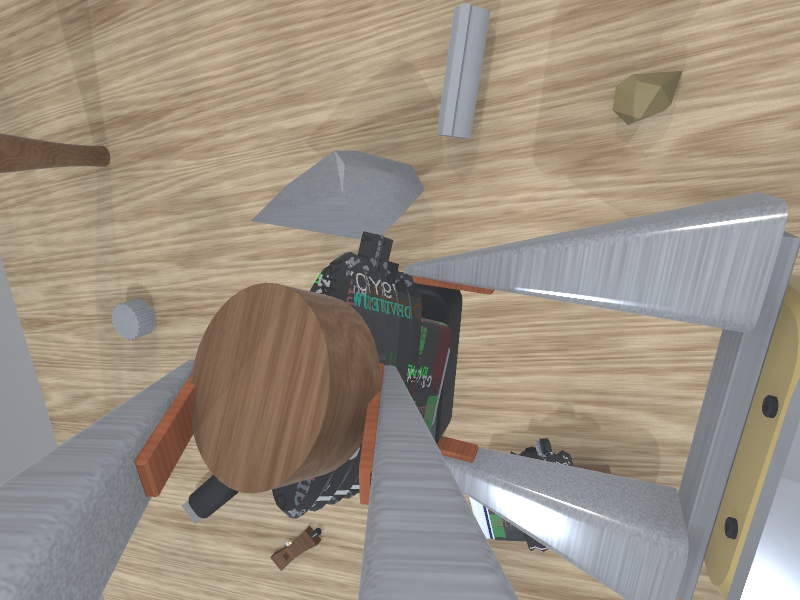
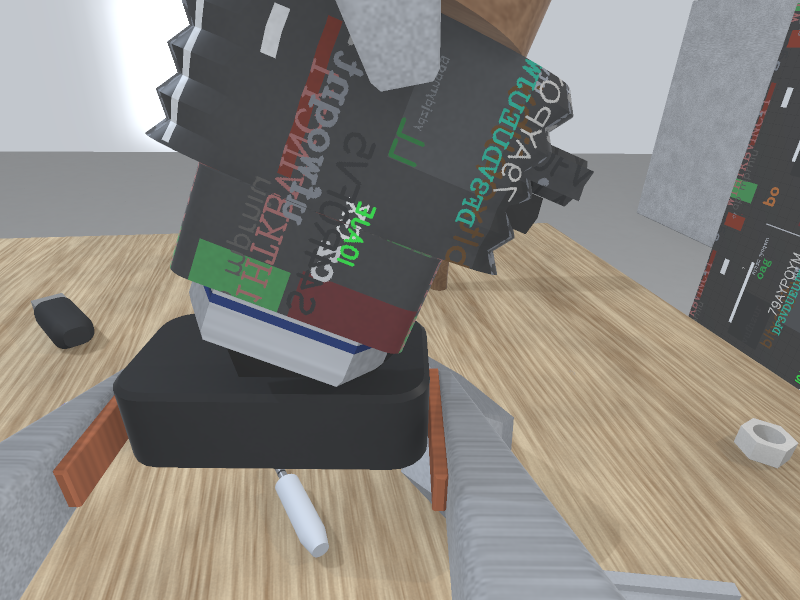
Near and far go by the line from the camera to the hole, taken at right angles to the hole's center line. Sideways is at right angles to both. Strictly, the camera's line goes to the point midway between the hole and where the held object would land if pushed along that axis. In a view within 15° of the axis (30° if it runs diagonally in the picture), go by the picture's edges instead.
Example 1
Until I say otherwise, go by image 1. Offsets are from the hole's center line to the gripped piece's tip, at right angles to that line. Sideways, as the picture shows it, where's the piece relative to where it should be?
Too far right
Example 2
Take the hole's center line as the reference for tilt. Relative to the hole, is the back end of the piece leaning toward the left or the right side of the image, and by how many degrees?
Toward the left side, 20 degrees
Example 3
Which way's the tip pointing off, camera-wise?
Away from the camera.
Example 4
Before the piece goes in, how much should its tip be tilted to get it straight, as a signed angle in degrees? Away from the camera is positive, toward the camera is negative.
-14°
